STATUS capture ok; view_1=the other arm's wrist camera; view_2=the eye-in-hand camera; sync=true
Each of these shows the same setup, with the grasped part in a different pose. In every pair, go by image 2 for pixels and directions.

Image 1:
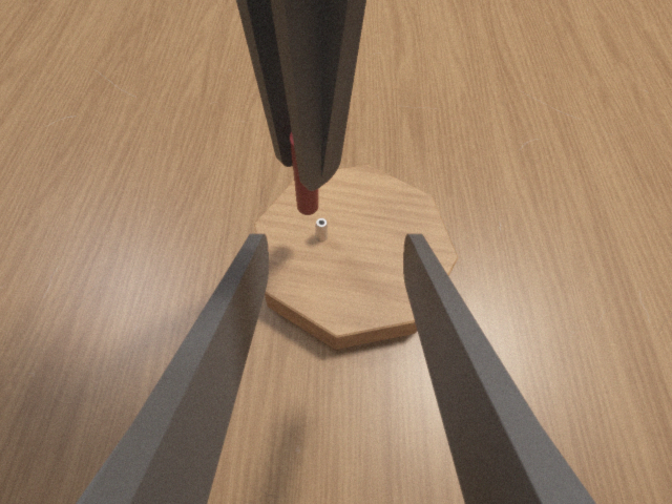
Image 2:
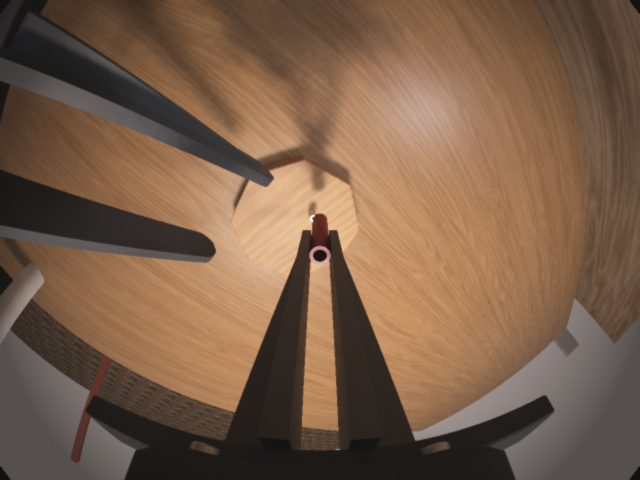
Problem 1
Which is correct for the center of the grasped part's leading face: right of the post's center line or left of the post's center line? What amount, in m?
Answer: 0.0040 m right
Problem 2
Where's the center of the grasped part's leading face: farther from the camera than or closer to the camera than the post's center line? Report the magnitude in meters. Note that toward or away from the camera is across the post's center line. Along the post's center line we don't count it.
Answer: 0.0057 m closer
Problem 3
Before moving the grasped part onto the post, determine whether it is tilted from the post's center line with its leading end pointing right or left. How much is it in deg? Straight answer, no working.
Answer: 6 degrees right
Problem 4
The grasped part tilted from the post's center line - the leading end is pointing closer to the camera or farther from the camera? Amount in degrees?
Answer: 9 degrees farther

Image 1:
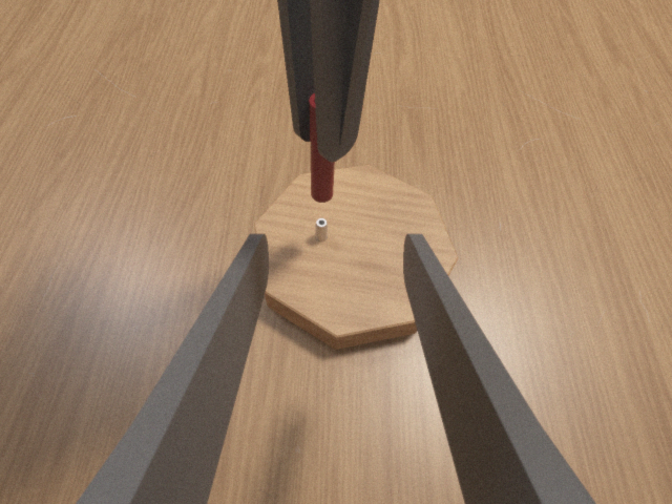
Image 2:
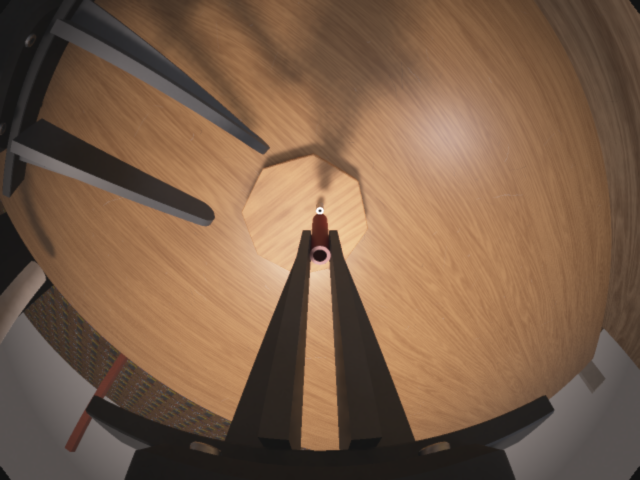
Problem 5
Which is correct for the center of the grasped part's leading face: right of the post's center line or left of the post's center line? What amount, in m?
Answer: 0.0000 m
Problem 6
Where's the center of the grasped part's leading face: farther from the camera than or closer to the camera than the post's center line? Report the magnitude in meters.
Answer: 0.0000 m
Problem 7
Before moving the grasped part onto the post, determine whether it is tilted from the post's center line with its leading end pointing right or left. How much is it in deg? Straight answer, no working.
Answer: 0 degrees
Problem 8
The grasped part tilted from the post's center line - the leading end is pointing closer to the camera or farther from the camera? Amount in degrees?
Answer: 0 degrees

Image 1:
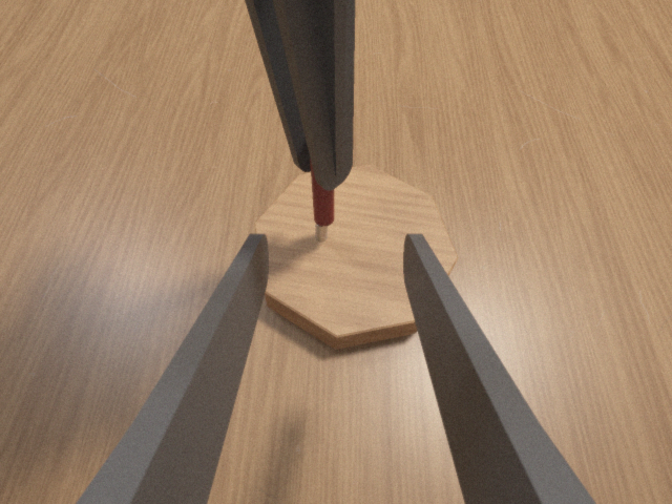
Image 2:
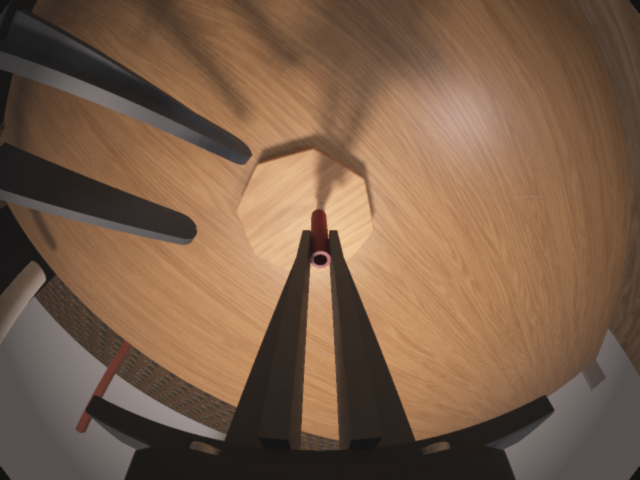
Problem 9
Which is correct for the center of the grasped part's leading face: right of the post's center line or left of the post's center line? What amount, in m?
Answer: 0.0008 m left
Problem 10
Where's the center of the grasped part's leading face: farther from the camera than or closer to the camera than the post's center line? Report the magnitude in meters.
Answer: 0.0010 m farther
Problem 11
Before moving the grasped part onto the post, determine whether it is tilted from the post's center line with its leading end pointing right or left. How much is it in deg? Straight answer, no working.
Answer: 4 degrees left
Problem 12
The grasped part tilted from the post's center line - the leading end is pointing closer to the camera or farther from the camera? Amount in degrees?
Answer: 0 degrees

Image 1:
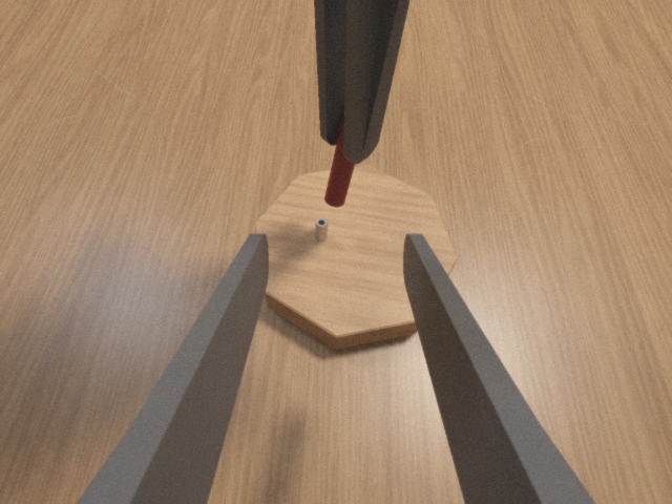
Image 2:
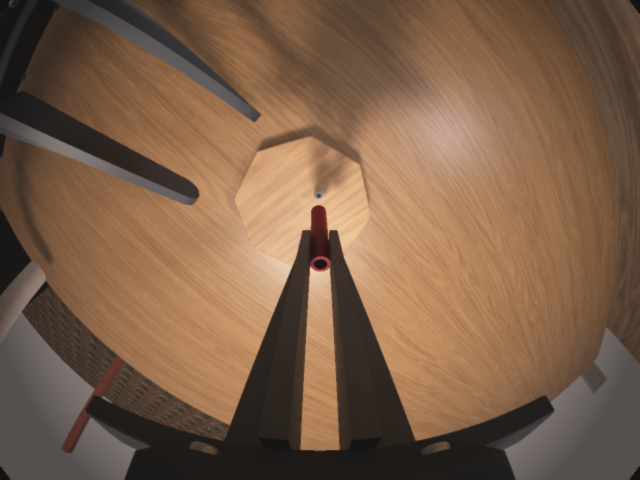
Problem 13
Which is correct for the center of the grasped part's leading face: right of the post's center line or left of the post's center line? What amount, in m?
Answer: 0.0000 m
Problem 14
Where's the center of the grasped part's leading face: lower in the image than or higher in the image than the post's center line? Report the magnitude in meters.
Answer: 0.0083 m lower
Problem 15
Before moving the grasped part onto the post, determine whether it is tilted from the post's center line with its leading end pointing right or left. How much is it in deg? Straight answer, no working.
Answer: 1 degree left
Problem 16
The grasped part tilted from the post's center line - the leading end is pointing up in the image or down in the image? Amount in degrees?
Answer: 13 degrees up

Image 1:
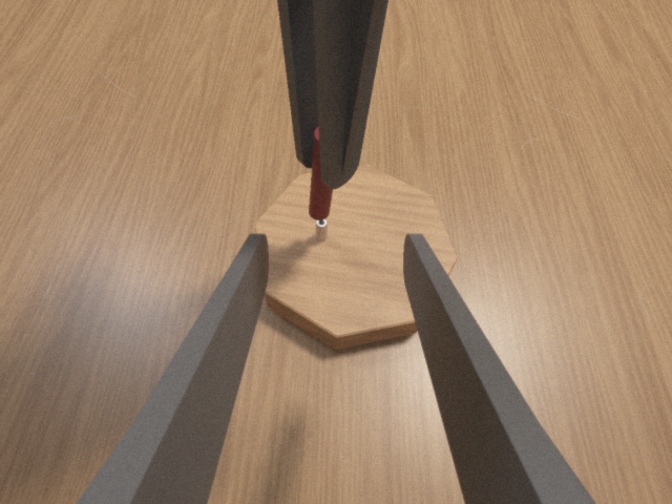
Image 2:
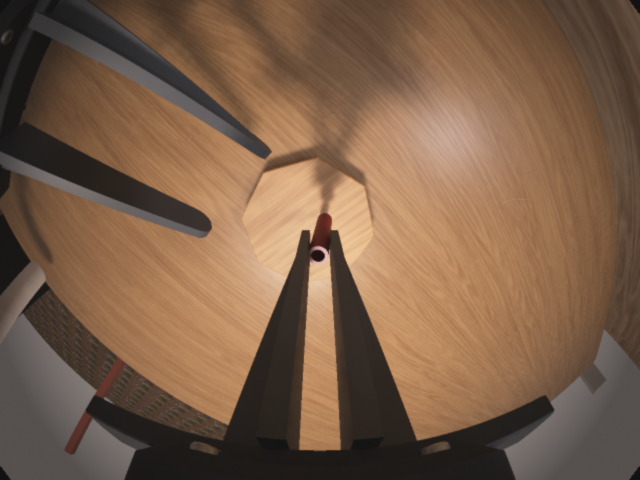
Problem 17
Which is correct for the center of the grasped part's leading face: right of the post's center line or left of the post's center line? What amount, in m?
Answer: 0.0002 m right
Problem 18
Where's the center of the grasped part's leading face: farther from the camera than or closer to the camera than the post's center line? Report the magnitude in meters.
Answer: 0.0017 m closer
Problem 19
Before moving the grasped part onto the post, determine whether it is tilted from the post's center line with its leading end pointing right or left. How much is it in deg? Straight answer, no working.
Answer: 5 degrees right
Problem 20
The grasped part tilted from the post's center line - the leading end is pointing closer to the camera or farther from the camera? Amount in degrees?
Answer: 0 degrees
